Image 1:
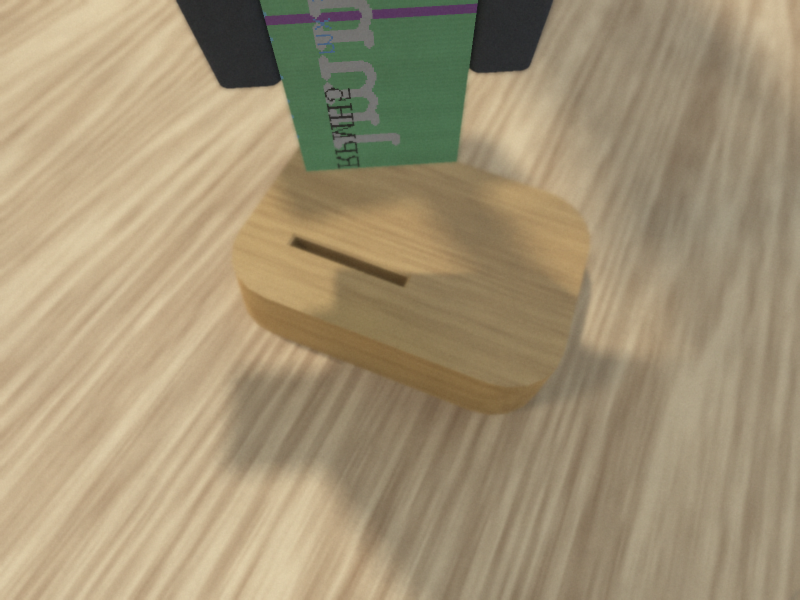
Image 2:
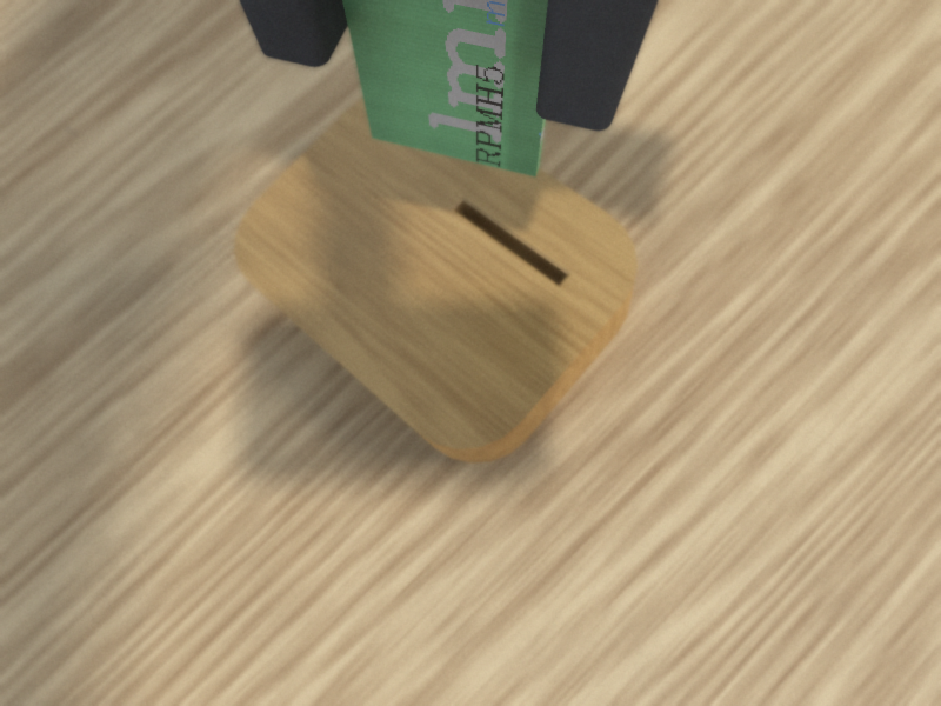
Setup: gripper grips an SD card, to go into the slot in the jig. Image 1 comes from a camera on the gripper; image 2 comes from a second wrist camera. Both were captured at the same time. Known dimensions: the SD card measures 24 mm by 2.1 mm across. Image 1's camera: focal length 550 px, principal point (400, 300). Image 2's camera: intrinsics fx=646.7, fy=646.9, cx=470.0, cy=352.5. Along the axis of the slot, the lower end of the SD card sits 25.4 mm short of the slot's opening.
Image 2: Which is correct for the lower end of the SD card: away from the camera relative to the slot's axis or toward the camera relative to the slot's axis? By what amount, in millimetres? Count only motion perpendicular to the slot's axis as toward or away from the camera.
away, 1.6 mm
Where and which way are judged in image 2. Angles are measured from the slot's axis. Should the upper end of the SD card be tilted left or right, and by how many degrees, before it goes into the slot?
Left, 9 degrees
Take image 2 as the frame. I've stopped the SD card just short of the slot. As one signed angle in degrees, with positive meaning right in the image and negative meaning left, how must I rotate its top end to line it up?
-9°
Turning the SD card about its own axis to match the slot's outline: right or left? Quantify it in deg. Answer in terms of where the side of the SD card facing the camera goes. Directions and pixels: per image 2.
left, 25 degrees
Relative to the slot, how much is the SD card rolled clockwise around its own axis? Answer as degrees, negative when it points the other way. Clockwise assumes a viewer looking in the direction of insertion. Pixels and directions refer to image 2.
-25
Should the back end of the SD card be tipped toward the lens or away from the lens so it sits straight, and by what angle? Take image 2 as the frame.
Toward the lens, 4°
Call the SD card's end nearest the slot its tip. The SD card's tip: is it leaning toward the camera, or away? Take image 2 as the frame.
toward
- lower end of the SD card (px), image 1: (381, 162)
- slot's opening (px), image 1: (348, 259)
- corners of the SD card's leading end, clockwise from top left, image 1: (306, 161), (455, 152), (456, 162), (306, 172)
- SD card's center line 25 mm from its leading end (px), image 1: (372, 28)
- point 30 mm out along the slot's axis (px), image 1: (350, 143)
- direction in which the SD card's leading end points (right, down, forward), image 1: [0.01, 0.40, 0.91]
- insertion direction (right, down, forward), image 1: [-0.09, 0.52, 0.85]
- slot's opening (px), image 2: (508, 240)
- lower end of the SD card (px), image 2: (454, 152)
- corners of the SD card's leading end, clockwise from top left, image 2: (377, 128), (539, 166), (535, 178), (372, 139)
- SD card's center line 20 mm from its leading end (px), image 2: (448, 29)
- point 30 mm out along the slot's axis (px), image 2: (486, 131)
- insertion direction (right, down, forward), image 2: [0.15, 0.32, 0.94]
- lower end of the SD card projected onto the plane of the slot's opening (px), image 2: (480, 239)
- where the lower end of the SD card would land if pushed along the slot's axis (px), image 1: (374, 255)
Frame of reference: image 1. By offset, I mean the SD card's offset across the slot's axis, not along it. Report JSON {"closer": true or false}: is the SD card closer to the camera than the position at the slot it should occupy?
{"closer": false}
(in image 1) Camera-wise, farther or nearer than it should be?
Farther
